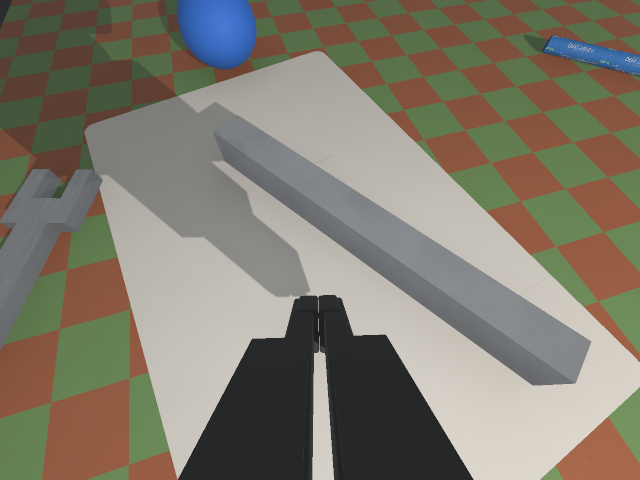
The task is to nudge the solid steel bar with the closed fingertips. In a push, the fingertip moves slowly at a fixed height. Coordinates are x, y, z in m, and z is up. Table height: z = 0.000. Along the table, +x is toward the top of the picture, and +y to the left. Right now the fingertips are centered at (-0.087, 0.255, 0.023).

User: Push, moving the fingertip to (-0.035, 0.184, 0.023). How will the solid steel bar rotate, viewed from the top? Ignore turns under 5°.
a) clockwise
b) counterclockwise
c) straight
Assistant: b

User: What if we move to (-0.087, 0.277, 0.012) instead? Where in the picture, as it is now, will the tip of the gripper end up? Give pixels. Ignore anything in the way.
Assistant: (280, 319)

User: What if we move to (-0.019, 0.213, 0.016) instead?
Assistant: (379, 217)
